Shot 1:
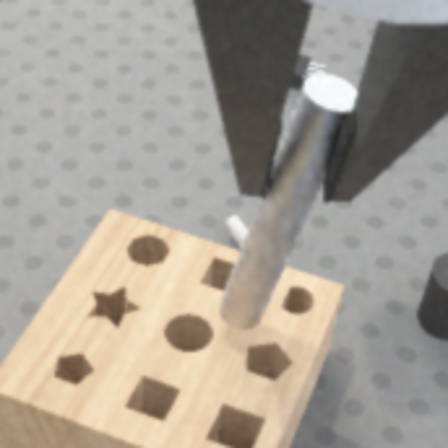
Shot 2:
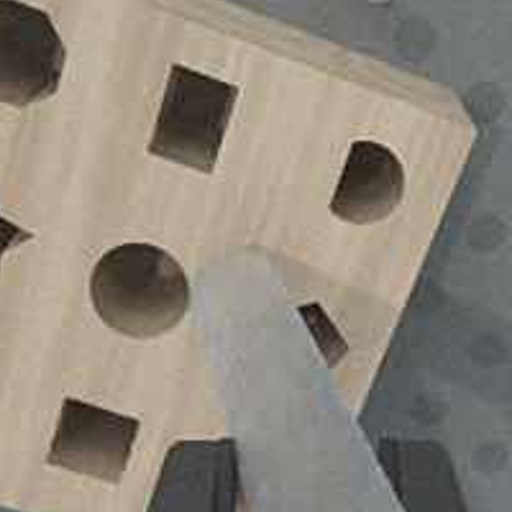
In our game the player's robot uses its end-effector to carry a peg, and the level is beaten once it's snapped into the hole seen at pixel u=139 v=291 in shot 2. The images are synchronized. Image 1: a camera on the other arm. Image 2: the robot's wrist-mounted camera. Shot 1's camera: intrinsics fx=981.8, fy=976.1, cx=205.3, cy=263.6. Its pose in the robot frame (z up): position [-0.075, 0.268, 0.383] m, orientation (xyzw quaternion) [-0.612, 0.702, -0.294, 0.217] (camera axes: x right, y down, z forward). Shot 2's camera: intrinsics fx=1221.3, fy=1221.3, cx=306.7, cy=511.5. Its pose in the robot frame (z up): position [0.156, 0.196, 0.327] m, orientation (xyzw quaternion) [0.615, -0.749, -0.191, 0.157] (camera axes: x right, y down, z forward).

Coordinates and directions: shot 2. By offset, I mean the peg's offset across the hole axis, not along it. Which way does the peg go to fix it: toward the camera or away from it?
Away from the camera, 6.4 mm.
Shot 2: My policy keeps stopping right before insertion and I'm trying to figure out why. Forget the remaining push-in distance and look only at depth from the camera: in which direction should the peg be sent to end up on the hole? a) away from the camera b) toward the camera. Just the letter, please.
a
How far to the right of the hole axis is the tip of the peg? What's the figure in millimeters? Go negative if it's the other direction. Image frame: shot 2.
13.4
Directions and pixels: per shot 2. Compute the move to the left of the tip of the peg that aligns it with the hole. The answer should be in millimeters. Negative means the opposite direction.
13.4
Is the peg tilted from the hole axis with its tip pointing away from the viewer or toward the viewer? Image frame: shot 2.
away
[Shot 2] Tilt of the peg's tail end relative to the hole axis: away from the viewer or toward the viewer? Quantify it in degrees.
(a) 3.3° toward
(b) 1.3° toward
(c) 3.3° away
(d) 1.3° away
a
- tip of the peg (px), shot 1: [240, 311]
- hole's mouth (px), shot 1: [188, 332]
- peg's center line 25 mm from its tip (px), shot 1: [264, 255]
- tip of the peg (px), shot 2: [236, 296]
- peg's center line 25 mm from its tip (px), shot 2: [263, 361]
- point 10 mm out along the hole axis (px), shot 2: [130, 314]
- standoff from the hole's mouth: 8.7 mm
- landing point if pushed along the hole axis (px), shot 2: [239, 277]
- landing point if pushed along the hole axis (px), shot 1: [238, 330]
